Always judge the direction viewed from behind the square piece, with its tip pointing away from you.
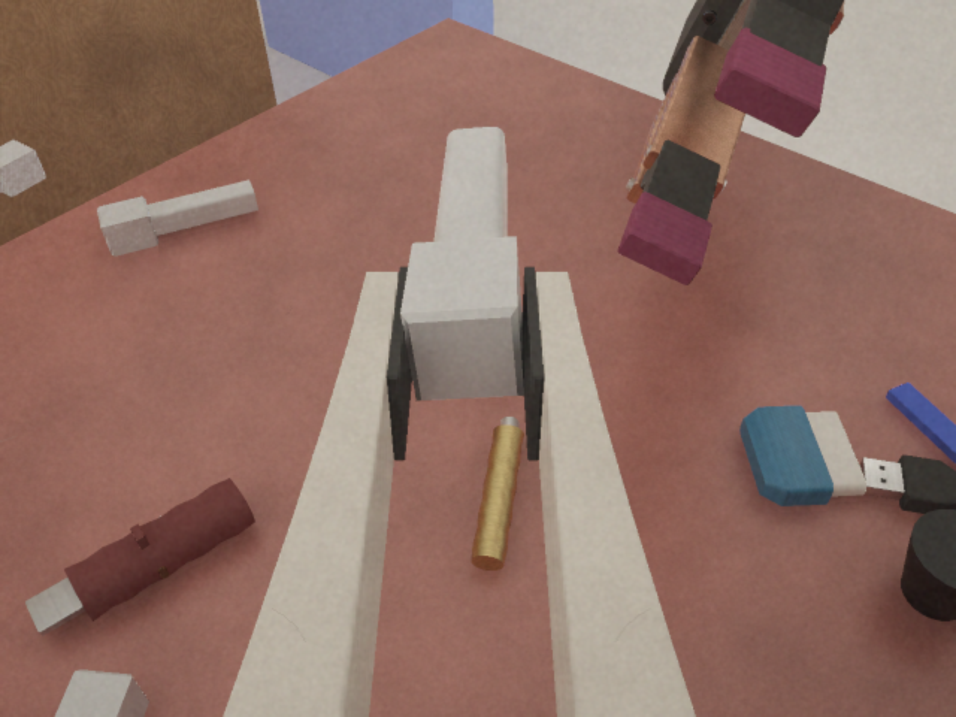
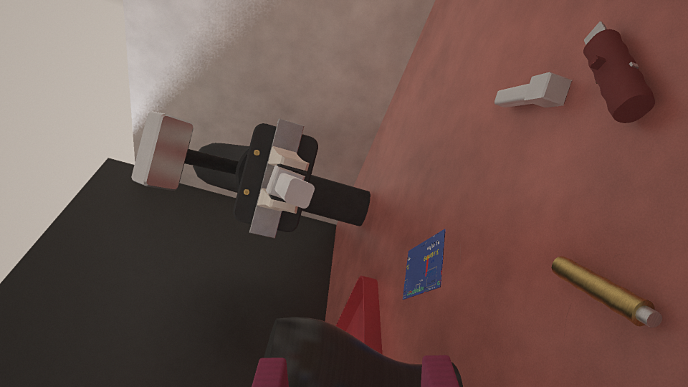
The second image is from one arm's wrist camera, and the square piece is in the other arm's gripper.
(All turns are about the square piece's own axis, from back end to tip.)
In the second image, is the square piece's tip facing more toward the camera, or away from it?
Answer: Toward
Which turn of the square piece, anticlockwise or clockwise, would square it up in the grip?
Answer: Clockwise
